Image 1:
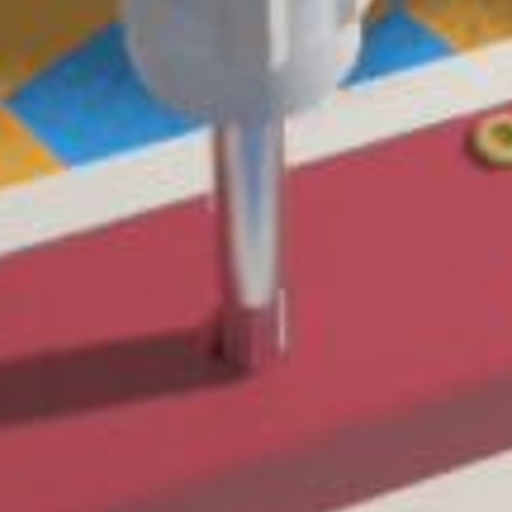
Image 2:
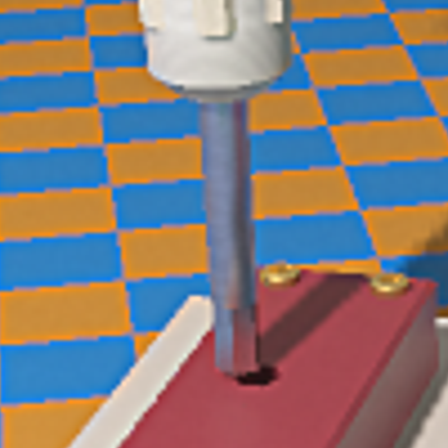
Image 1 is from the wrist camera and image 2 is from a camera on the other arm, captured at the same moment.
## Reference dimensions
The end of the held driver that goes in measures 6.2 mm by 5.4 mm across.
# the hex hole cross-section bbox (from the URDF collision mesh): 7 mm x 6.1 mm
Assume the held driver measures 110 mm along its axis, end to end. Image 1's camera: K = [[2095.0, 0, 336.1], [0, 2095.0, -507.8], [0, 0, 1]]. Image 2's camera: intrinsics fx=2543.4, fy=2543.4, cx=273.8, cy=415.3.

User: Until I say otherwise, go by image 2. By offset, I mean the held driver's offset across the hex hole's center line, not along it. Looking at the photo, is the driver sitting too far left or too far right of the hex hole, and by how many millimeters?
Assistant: Too far left, 2.4 mm
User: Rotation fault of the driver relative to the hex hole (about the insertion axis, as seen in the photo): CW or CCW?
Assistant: CW
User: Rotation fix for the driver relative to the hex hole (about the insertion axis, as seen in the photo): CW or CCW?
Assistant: CCW
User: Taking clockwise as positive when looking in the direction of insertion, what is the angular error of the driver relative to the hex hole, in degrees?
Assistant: 20°
